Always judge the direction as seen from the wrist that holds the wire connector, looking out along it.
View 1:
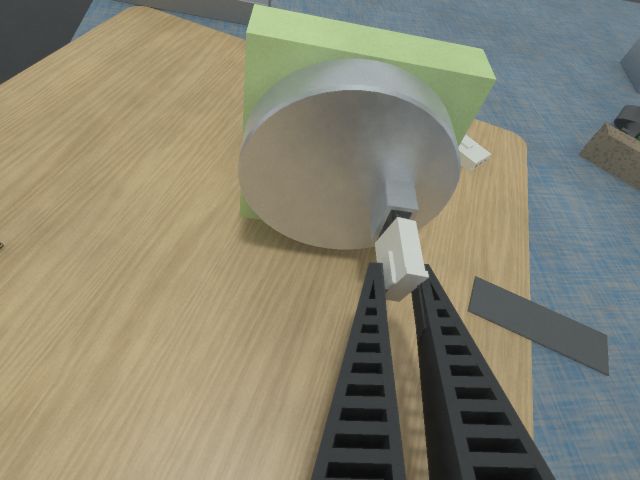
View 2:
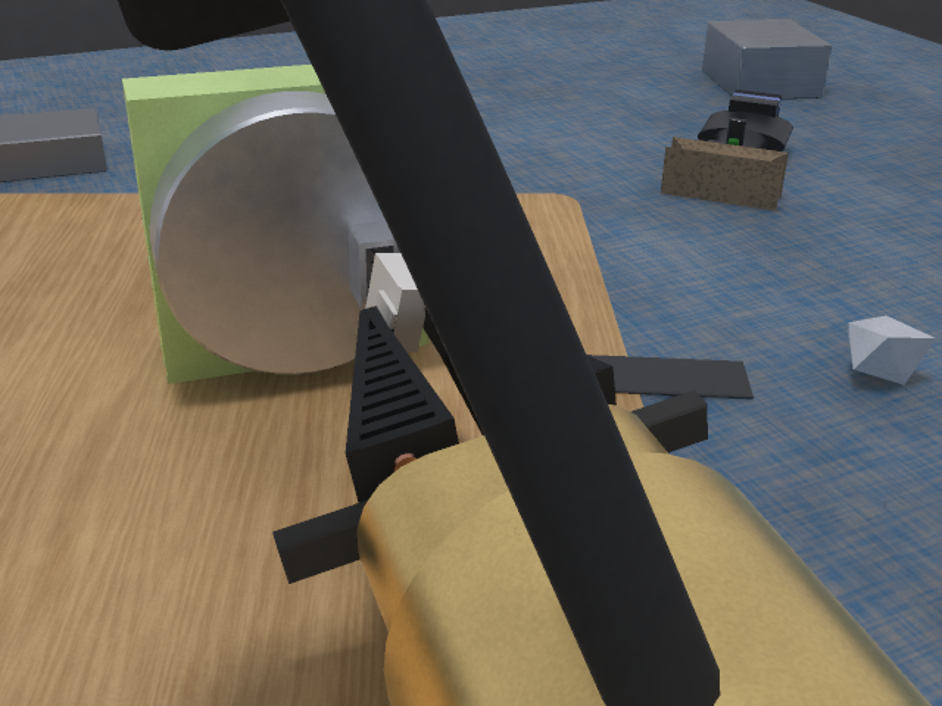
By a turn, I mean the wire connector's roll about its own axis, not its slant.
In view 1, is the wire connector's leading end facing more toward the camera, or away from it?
away
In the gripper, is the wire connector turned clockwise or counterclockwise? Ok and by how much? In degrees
clockwise, 20 deg
